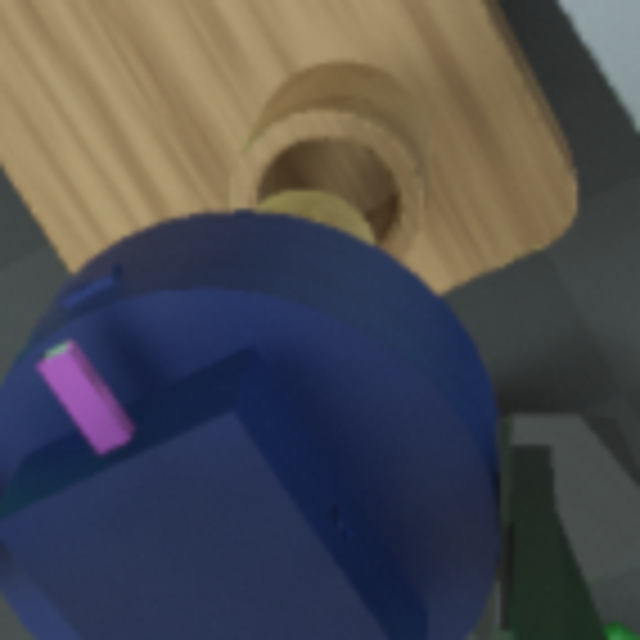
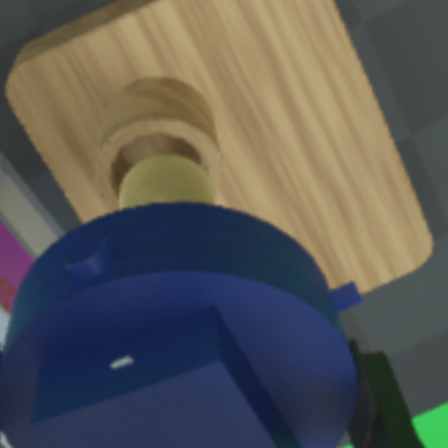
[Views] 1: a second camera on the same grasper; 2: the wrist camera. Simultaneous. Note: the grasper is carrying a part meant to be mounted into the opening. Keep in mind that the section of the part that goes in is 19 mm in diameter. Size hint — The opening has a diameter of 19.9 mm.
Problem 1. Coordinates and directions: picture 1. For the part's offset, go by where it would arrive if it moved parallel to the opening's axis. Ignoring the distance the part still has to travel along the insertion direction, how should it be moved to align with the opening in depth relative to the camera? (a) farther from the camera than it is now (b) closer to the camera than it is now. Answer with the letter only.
b
